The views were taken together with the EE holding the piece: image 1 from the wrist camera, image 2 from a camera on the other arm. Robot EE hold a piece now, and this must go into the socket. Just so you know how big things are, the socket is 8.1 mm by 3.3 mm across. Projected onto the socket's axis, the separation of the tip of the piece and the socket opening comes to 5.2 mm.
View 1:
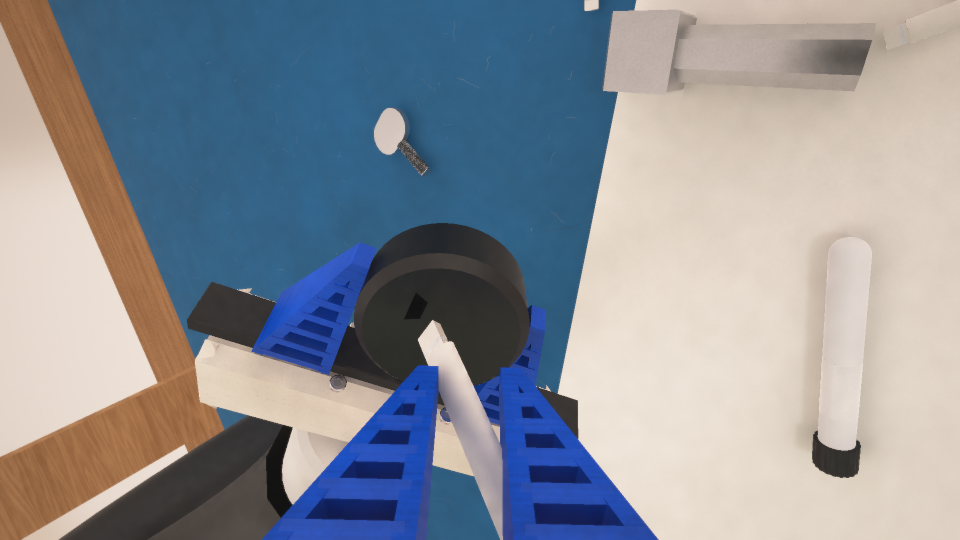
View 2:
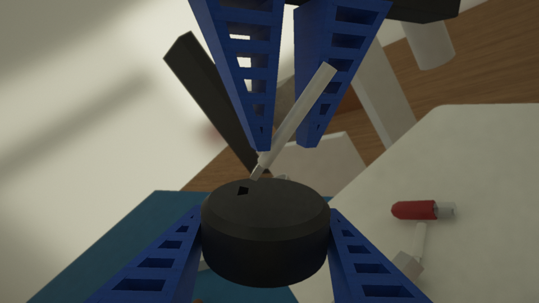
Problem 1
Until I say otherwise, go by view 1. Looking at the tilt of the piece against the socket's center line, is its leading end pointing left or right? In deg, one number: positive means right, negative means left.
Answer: -28
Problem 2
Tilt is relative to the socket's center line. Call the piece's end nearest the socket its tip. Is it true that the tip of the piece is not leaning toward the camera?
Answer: No
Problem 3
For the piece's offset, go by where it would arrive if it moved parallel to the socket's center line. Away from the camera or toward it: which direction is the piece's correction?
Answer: Toward the camera.
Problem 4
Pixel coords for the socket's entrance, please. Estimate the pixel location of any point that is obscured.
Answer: (416, 308)
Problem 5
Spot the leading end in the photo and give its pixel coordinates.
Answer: (429, 329)
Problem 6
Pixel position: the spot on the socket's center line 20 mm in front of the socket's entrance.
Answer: (404, 375)
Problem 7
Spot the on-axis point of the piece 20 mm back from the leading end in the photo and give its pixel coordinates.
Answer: (467, 415)
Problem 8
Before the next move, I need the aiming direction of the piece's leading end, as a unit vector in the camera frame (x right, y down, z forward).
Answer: [-0.41, -0.73, 0.55]
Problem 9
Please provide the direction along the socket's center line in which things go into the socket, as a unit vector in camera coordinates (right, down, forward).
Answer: [0.01, -0.53, 0.85]
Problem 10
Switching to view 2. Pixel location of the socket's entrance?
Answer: (243, 190)
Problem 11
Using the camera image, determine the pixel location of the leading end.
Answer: (254, 176)
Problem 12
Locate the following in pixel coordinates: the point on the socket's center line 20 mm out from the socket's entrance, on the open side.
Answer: (243, 131)
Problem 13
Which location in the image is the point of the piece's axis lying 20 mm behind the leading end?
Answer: (288, 127)
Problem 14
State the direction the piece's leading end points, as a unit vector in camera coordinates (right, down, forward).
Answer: [-0.53, 0.78, 0.33]
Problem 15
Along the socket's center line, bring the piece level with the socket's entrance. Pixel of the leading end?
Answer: (254, 191)
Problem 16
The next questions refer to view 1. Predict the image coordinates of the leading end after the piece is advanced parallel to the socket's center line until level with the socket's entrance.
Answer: (432, 314)
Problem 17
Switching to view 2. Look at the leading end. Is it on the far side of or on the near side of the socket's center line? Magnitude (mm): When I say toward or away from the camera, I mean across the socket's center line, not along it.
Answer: 0 mm
